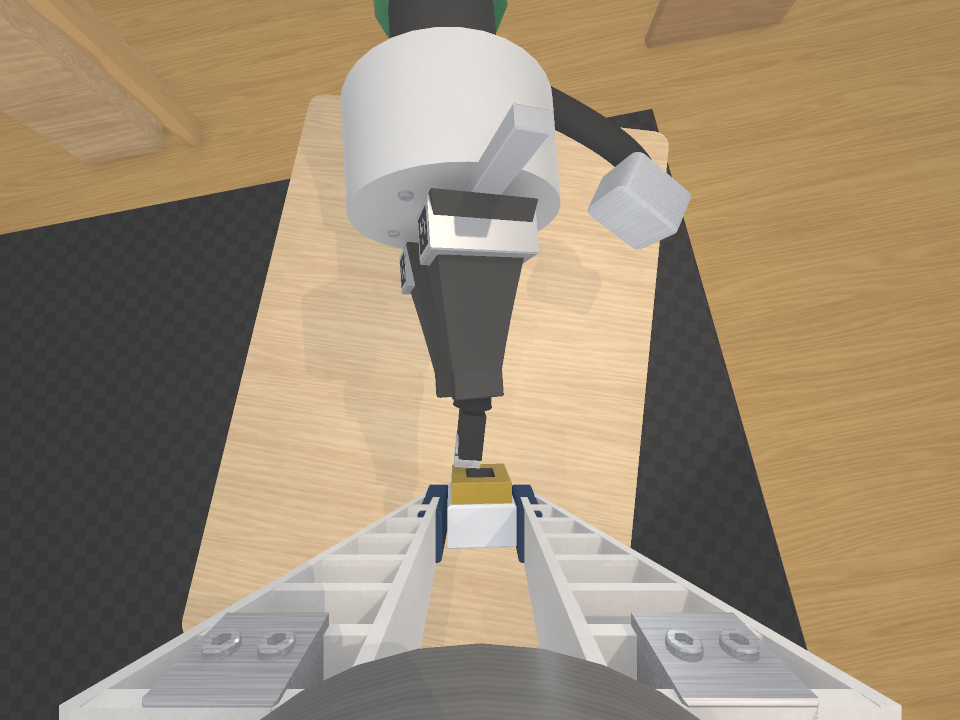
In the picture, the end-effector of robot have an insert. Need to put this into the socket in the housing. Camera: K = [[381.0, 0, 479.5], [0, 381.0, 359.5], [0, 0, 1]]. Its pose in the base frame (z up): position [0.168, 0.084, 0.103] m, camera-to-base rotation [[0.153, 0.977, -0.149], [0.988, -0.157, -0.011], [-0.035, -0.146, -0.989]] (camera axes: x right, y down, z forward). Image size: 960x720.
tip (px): (466, 462)
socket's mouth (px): (479, 472)
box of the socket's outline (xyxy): [466, 467, 494, 477]
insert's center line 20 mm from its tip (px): (471, 413)
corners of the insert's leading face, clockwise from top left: (454, 456), (477, 458), (479, 468), (454, 466)
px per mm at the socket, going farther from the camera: 0.8
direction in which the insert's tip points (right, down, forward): [-0.10, 0.98, 0.14]
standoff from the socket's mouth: 4.1 mm
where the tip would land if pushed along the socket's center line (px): (466, 472)
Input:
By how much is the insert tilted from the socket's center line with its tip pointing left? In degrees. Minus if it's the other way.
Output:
5.7
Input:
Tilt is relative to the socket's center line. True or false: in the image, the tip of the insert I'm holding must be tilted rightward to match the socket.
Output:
True
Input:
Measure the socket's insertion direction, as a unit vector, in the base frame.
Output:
[0.97, -0.16, -0.18]
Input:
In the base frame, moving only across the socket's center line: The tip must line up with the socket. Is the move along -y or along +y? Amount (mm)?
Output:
+y, 5.2 mm
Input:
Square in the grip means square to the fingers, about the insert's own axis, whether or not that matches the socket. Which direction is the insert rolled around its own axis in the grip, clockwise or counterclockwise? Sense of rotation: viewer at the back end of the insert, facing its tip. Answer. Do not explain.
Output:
clockwise
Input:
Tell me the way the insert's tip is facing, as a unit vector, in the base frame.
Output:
[0.92, -0.26, -0.28]
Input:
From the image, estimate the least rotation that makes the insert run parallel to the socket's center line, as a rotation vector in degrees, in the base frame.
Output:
[0, -6, 6]
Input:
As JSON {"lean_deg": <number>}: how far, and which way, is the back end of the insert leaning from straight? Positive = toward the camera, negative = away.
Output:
{"lean_deg": 6.1}
